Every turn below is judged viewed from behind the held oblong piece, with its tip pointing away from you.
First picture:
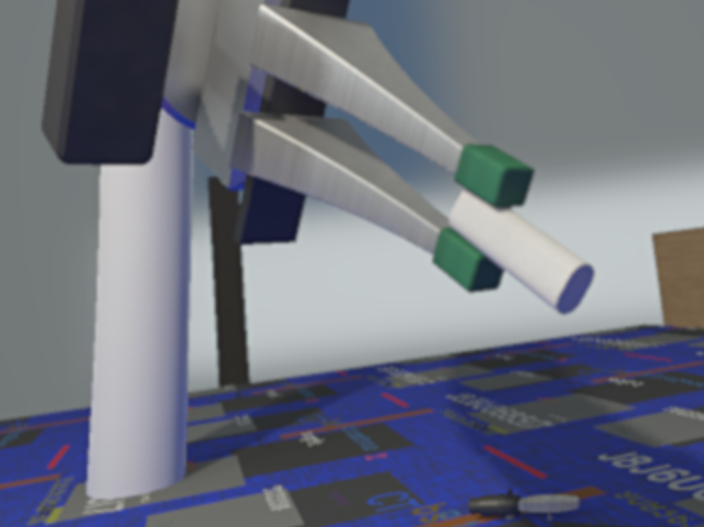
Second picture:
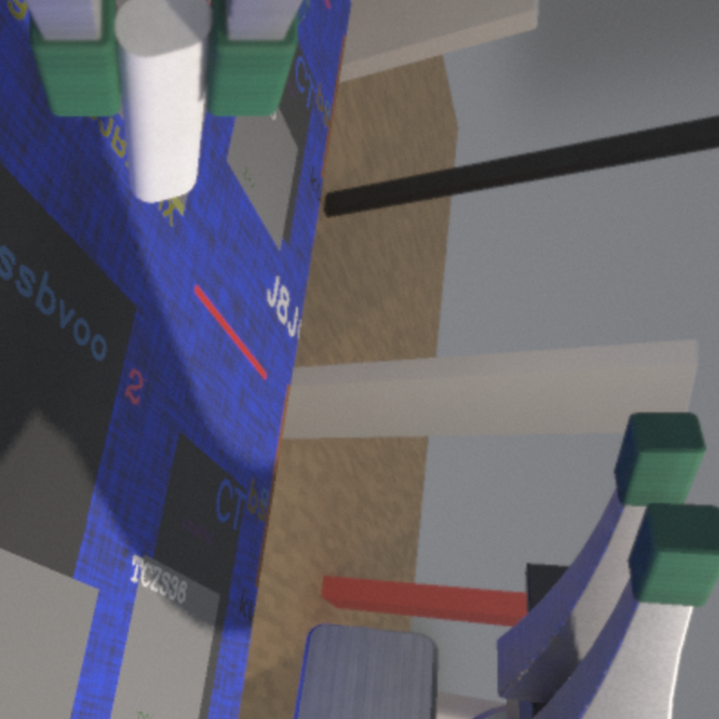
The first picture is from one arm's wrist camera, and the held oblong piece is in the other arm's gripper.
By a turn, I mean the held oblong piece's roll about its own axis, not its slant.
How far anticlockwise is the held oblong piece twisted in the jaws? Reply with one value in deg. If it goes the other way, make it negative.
16

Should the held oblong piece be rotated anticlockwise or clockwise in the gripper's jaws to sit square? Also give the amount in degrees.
16 degrees clockwise
